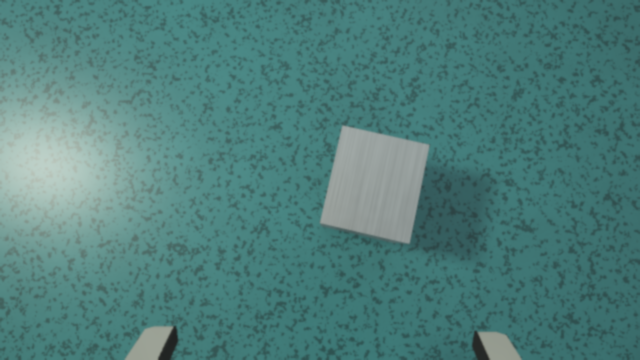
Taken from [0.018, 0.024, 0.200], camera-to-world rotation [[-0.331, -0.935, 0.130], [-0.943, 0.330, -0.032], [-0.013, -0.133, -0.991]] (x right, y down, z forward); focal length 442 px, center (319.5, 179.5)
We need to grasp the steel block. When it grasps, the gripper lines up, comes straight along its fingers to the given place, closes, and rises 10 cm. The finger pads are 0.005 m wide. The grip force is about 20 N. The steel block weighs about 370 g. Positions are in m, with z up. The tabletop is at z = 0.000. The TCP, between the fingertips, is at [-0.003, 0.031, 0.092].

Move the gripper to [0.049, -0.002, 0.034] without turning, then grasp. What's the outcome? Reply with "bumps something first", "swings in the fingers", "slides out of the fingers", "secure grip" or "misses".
secure grip

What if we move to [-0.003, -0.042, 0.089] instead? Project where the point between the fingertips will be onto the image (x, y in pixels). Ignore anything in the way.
[607, 230]

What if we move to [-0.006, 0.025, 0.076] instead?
[349, 326]

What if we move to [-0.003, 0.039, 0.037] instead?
[304, 309]

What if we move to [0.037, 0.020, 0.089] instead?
[315, 163]

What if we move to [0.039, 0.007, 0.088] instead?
[360, 140]

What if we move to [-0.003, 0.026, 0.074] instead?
[343, 314]

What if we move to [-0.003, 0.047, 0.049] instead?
[279, 323]

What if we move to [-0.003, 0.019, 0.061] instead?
[362, 299]
